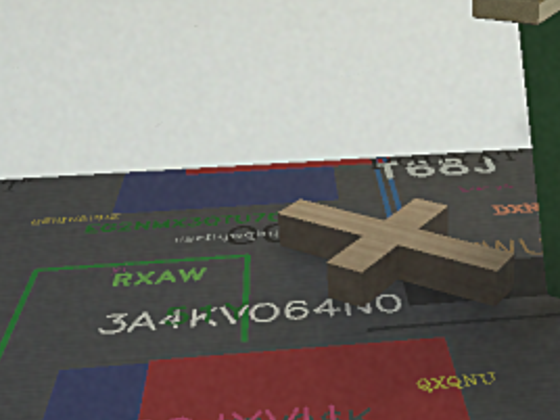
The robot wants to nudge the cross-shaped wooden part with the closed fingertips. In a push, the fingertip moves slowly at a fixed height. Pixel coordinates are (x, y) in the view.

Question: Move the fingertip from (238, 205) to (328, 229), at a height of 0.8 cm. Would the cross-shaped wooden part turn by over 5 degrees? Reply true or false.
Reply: false

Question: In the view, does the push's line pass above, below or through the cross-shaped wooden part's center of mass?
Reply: Through it

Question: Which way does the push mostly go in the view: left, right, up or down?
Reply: right
